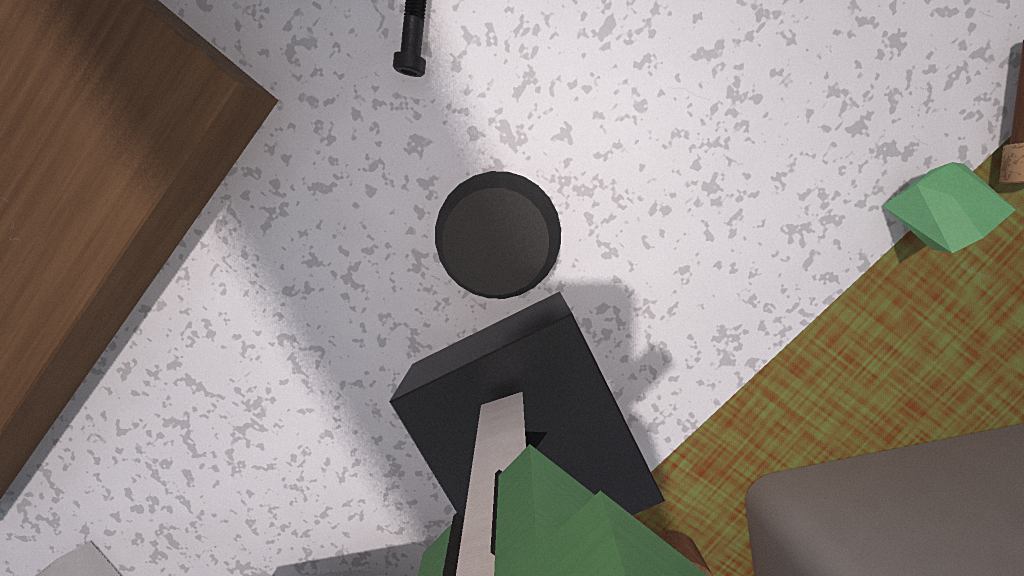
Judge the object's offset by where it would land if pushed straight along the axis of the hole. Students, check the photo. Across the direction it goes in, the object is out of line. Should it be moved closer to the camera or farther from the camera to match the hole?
Farther

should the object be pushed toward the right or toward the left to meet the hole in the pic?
toward the right

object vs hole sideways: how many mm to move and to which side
5.2 mm, right

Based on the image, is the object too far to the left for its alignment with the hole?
Yes

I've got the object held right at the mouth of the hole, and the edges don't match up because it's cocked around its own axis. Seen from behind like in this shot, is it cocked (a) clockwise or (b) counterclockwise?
b

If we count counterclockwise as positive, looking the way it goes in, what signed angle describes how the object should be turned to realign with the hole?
-22°

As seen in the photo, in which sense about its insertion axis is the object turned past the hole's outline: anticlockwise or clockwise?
anticlockwise
